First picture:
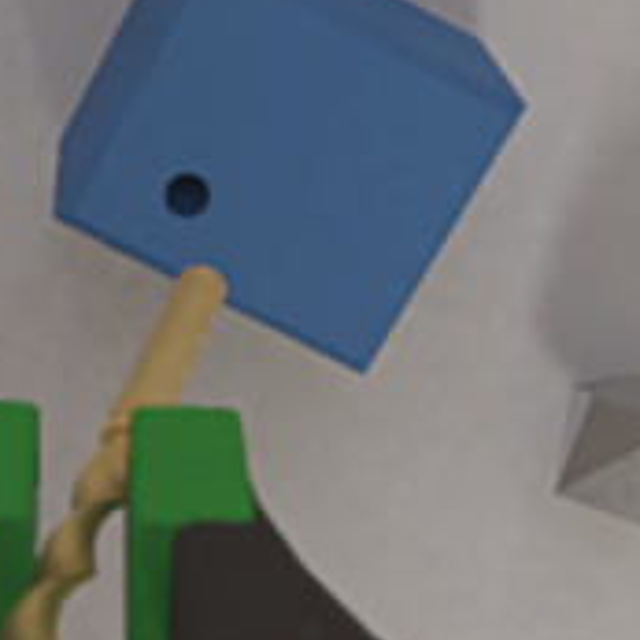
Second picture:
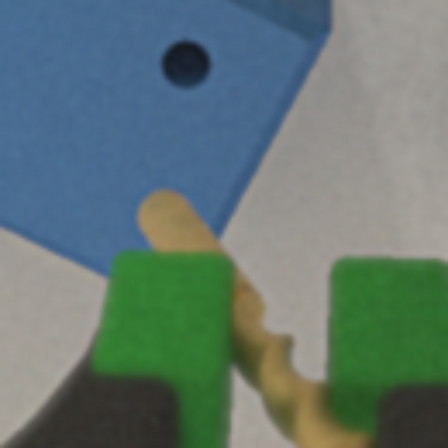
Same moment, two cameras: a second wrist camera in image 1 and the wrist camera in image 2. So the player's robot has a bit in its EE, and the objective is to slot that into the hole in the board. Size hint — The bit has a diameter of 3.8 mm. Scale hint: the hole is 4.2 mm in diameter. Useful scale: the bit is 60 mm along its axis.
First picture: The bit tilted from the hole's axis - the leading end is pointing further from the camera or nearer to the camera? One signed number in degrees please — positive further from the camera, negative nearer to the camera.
-4
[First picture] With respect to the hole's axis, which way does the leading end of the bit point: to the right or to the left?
right
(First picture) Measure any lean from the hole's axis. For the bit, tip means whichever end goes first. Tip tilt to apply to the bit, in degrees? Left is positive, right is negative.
+13°
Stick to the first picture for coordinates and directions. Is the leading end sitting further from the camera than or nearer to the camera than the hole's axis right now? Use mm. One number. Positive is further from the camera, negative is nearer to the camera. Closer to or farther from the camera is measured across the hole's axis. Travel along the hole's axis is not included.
-1.7
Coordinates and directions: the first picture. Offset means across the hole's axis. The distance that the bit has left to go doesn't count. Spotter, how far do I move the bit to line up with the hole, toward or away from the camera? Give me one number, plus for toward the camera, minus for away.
-1.7 mm
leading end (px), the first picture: (201, 287)
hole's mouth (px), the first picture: (187, 195)
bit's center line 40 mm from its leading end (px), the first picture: (79, 541)
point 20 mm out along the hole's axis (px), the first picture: (194, 261)
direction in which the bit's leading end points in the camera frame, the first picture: [0.25, -0.49, 0.84]
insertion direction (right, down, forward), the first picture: [0.03, -0.41, 0.91]
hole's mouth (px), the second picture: (186, 64)
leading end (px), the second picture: (163, 215)
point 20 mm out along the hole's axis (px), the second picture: (173, 138)
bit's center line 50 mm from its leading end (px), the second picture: (320, 429)
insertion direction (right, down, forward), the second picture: [0.03, -0.41, 0.91]
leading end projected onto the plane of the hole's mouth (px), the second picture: (184, 84)
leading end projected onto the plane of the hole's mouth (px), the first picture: (188, 176)
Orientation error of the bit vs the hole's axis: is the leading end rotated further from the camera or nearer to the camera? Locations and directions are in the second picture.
further
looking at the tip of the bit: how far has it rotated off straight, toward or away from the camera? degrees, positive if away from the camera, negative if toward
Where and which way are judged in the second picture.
+8°
